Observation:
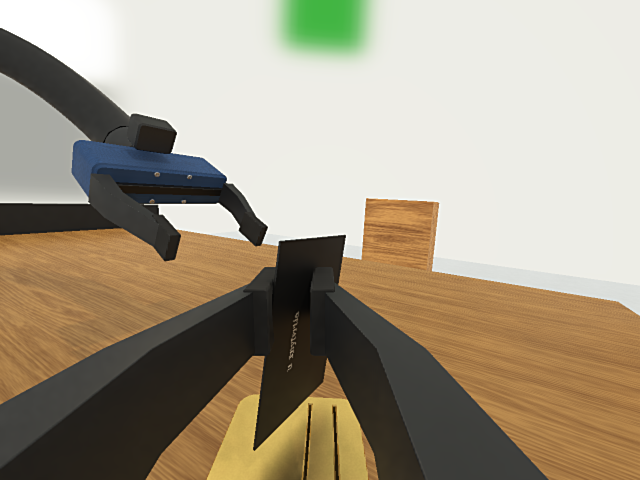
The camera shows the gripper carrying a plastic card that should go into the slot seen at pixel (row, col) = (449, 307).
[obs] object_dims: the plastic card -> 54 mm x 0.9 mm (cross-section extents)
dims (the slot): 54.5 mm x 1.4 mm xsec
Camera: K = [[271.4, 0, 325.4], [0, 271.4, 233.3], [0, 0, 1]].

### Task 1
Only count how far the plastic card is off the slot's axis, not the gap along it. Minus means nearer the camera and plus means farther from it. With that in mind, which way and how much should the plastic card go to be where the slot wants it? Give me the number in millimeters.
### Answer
-12 mm
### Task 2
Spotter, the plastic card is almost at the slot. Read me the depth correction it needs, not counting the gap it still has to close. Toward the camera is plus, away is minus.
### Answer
+12 mm
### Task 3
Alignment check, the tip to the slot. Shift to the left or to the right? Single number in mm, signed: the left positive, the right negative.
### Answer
-7
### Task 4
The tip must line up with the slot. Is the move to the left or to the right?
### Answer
right
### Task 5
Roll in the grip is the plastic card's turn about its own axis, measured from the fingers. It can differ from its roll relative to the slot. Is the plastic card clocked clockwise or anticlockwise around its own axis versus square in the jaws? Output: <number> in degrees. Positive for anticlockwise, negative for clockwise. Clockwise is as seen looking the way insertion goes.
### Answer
-30
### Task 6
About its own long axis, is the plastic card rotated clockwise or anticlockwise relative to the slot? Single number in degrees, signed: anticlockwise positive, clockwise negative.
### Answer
-30
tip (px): [294, 410]
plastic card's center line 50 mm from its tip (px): [308, 313]
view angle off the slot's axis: 44°
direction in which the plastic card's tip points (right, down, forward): [-0.14, 0.98, 0.13]
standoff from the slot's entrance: 9 mm
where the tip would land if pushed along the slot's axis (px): [293, 426]
